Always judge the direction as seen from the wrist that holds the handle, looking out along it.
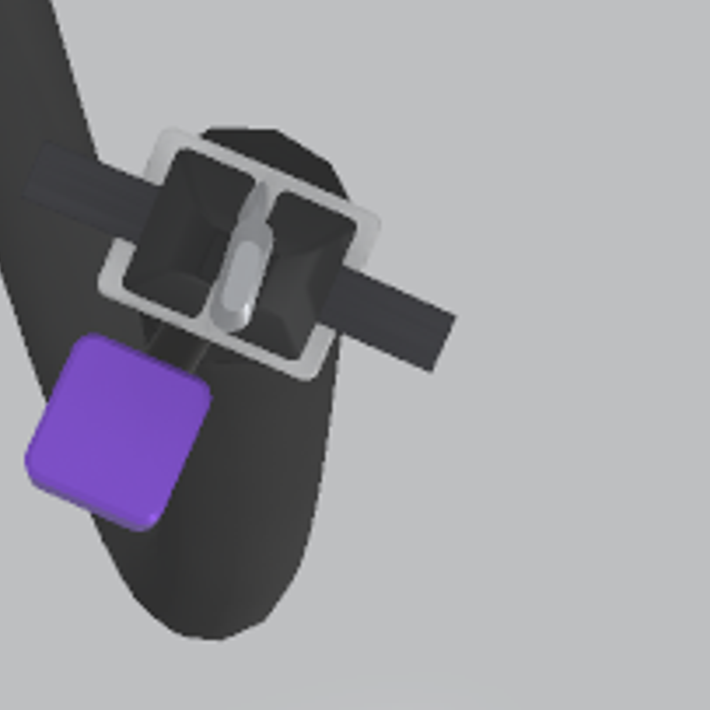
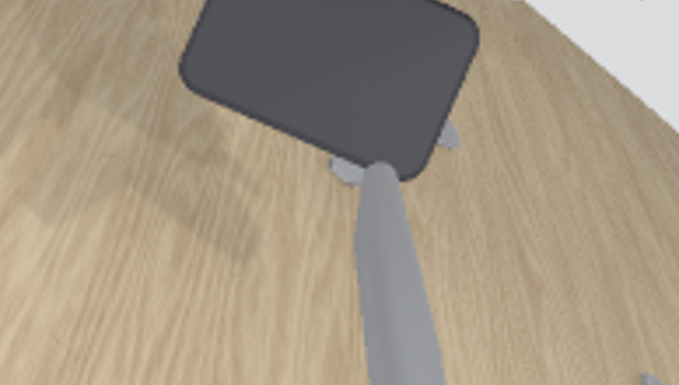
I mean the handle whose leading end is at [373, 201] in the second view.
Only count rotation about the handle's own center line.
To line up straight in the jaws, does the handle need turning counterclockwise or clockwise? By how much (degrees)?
6.1 degrees counterclockwise
